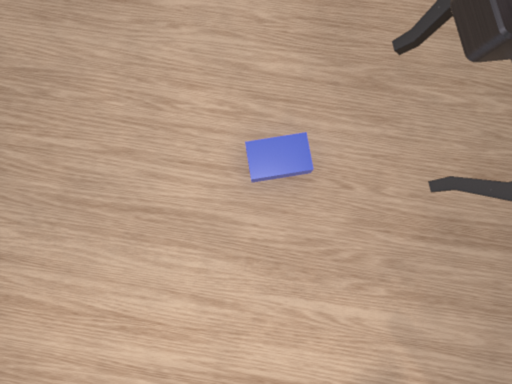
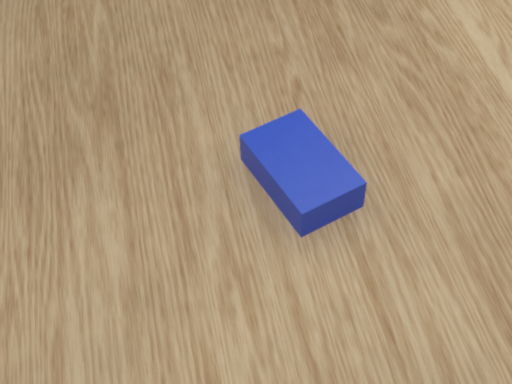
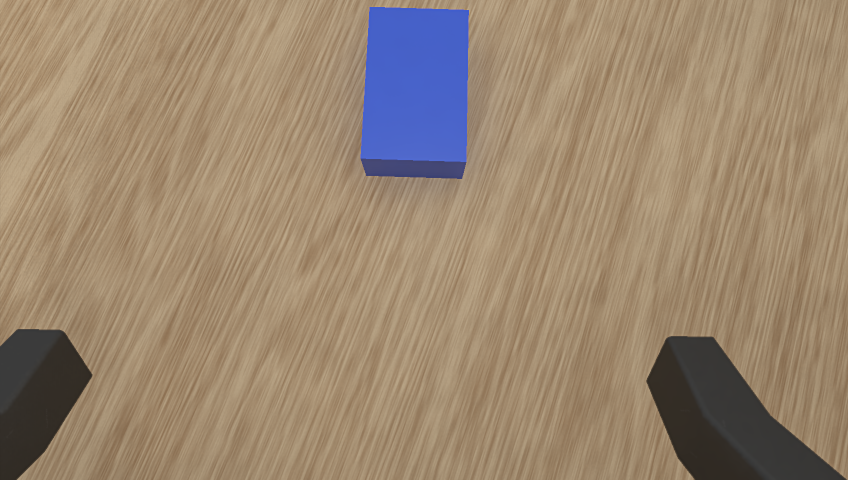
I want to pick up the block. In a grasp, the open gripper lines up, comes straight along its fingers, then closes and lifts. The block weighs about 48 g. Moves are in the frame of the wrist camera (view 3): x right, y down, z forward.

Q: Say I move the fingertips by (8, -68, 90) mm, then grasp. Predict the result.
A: The fingers miss it, and close on air.

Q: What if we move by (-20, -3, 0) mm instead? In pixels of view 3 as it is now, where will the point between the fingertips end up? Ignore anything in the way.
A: (263, 341)

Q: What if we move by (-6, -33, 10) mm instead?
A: (346, 189)

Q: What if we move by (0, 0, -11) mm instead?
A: (360, 373)

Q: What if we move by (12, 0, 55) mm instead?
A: (428, 314)

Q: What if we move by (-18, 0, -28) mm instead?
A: (208, 406)

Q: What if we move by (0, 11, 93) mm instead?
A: (394, 328)

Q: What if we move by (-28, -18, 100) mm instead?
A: (325, 251)

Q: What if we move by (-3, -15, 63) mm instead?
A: (382, 263)
